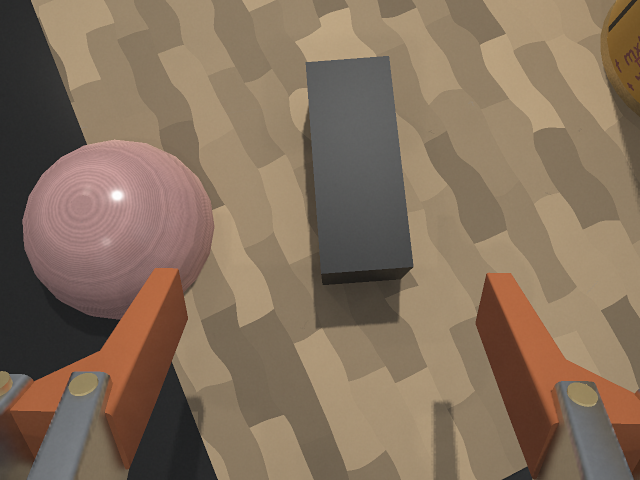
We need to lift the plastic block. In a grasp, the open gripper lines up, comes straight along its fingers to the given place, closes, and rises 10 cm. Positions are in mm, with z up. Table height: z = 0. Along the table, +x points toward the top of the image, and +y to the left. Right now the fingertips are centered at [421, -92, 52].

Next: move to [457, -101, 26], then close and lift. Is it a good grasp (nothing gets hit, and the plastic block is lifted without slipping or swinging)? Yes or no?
Yes

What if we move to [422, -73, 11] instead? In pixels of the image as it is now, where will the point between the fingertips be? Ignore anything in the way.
[274, 308]

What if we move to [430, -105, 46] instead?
[381, 266]
